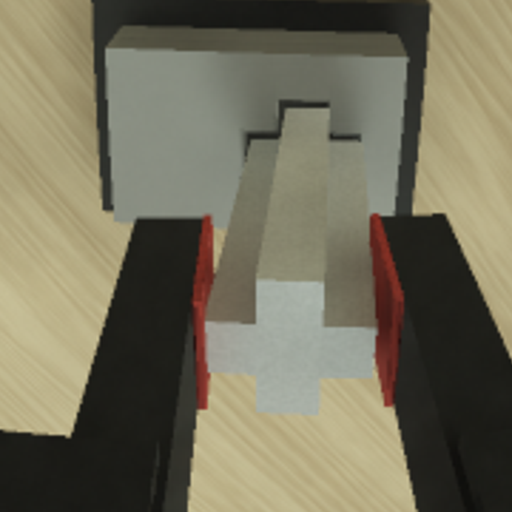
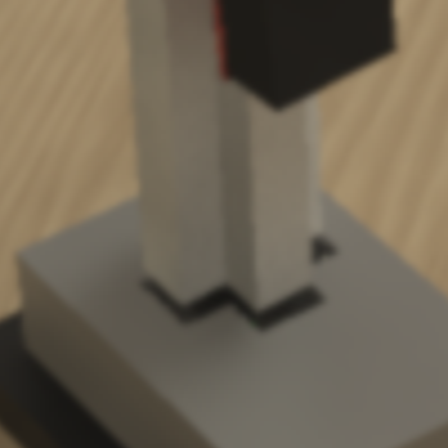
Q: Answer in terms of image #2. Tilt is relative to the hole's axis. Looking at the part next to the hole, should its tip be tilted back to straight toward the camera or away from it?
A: Its tip should be tilted back toward the camera.
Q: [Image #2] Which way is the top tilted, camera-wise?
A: Toward the camera.
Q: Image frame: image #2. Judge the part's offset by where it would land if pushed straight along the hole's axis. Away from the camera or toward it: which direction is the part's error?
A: Away from the camera.
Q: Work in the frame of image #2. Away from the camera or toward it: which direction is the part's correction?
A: Toward the camera.
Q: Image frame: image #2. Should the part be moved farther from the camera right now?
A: No
